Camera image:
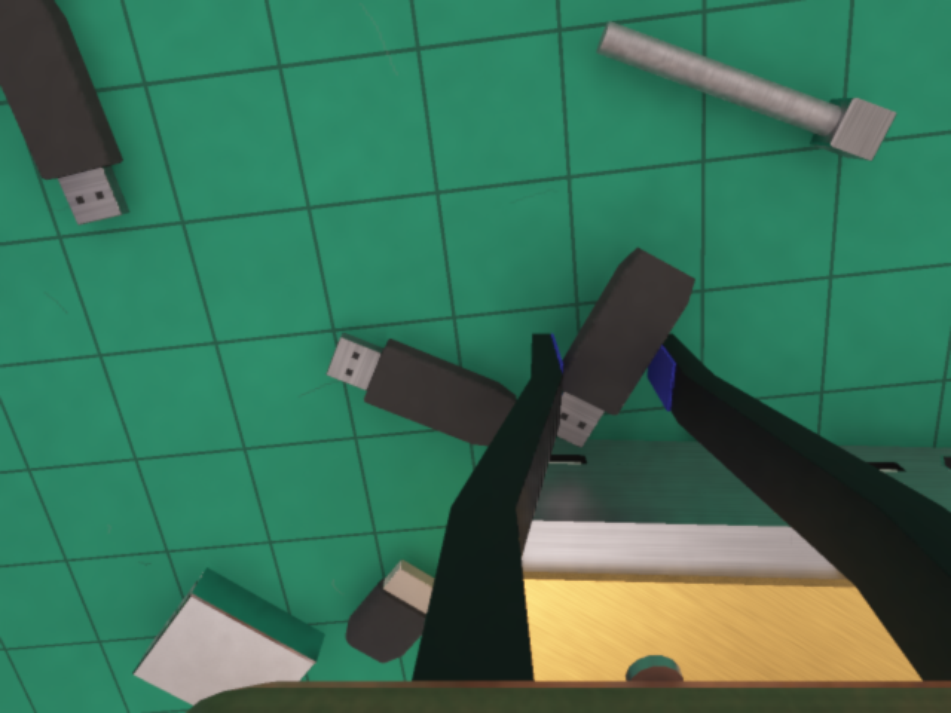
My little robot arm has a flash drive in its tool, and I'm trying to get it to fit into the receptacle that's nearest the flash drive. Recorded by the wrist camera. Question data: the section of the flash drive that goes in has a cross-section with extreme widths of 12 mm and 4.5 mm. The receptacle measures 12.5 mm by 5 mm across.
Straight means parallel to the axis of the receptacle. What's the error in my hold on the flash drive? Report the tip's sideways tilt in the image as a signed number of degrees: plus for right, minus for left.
-26°

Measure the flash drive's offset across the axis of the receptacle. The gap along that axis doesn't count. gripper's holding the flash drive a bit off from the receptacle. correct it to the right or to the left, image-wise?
to the right

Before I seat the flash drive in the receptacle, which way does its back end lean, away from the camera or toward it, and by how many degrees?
Away from the camera, by 8 degrees.

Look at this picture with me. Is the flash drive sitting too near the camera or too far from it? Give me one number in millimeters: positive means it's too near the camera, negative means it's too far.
+2.8 mm
